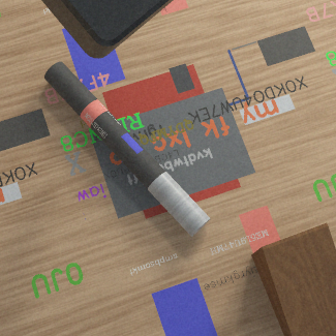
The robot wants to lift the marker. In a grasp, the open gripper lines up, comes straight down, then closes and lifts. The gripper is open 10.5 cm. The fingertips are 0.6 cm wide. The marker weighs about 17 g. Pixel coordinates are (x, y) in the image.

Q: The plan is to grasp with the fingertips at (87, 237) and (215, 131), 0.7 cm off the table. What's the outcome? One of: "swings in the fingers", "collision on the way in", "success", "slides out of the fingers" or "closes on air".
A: success
